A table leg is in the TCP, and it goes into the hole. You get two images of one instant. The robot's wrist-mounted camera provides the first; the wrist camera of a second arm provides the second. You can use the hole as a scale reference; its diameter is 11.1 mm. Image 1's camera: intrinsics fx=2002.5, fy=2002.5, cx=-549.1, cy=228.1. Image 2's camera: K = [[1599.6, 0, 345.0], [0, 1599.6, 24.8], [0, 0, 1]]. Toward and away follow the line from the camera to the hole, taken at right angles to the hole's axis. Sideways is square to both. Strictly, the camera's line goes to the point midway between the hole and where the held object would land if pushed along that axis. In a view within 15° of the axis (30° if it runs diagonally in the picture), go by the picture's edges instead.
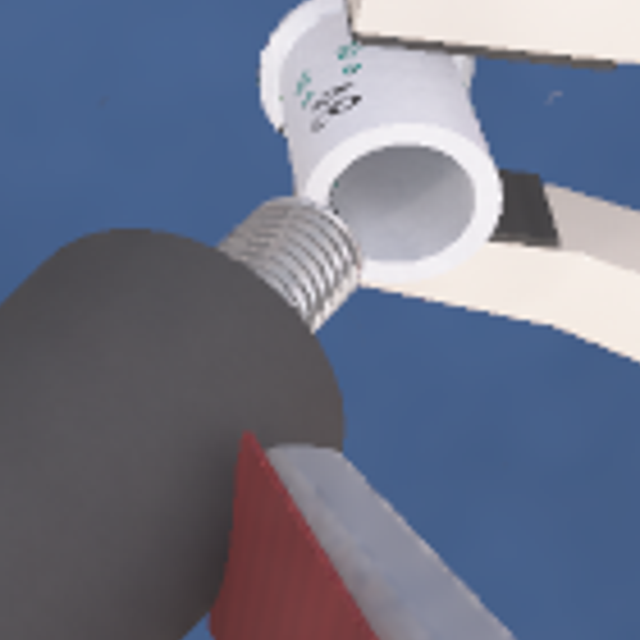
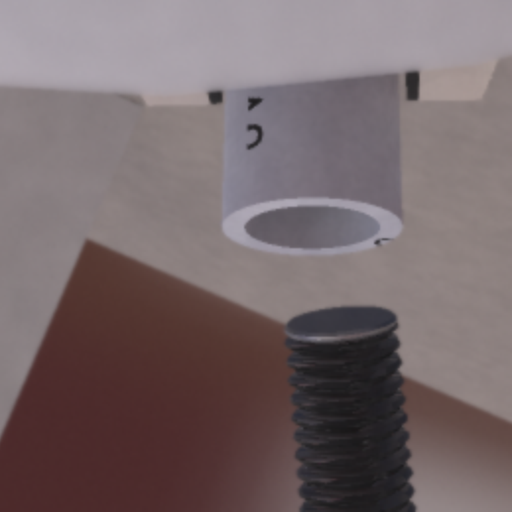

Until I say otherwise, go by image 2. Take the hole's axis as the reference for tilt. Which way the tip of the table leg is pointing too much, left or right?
It points too much to the left.

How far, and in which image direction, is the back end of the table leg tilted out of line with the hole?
5° to the right

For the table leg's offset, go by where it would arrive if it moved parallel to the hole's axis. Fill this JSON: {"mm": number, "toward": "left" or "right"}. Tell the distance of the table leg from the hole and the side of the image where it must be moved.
{"mm": 2.3, "toward": "left"}

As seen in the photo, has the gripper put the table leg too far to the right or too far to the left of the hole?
It has put it too far to the right.

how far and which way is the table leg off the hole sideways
2.3 mm right

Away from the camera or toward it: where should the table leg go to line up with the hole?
Toward it

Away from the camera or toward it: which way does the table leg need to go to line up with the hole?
toward

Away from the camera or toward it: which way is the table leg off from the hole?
away

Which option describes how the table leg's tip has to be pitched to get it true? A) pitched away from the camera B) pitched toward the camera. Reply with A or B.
A
